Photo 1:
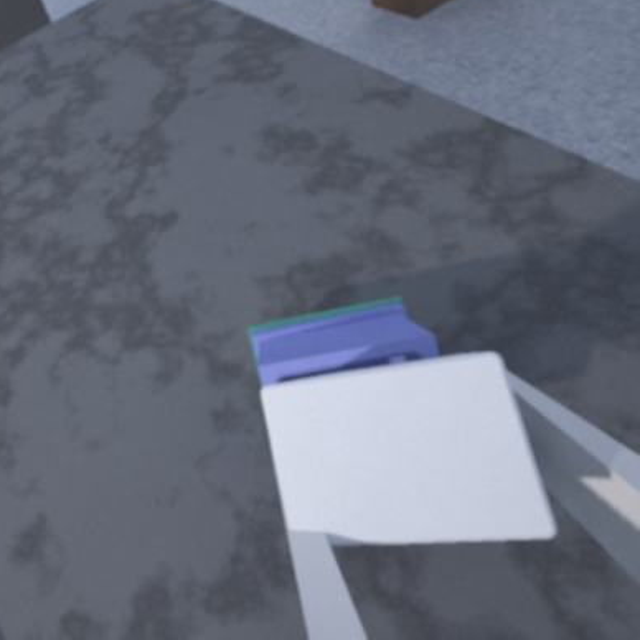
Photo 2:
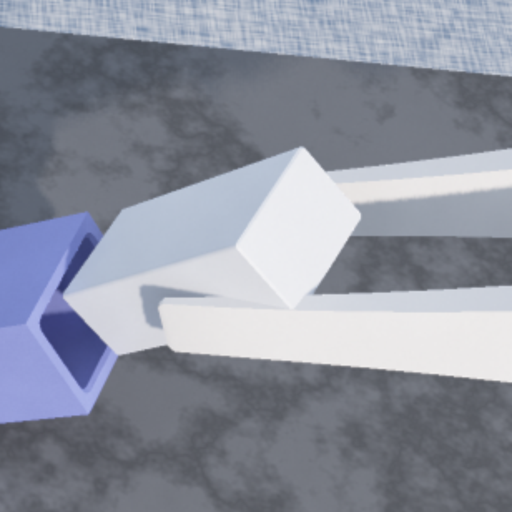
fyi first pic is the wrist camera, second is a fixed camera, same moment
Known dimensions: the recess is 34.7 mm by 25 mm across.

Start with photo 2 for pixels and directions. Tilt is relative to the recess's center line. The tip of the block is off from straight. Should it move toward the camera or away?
toward
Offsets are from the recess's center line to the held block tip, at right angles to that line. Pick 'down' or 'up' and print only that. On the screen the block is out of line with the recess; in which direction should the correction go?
down
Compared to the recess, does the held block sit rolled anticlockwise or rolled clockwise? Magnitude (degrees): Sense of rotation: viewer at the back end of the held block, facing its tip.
0 deg
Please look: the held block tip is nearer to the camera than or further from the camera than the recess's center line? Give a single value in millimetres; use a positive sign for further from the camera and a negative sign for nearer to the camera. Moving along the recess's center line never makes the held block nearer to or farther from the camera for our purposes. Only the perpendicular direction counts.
+7.1
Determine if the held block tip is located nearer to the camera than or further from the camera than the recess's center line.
Further
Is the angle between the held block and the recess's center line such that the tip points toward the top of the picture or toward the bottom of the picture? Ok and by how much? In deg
Down, 4 deg
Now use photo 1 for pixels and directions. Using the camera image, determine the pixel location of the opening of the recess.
[359, 415]
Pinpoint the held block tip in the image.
[404, 413]
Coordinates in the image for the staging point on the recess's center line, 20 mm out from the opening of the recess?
[373, 442]
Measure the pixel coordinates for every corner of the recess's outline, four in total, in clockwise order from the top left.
[277, 379], [420, 353], [446, 454], [301, 473]
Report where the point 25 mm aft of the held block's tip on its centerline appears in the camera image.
[401, 424]
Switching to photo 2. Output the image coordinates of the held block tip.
[120, 282]
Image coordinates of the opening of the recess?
[88, 312]
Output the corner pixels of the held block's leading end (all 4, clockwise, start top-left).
[123, 210], [176, 268], [117, 354], [62, 296]
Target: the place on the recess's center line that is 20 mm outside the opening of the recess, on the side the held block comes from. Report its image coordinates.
[152, 302]
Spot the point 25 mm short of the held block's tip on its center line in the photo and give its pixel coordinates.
[183, 263]
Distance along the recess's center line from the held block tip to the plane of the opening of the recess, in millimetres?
6.5 mm
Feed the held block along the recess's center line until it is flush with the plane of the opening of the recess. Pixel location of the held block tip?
[100, 285]
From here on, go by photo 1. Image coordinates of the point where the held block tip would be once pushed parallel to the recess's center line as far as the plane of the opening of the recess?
[398, 406]
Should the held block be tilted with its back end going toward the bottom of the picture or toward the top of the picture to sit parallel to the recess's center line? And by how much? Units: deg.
Down, 10 deg
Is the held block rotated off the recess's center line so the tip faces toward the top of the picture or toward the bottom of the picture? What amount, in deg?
Down, 10 deg
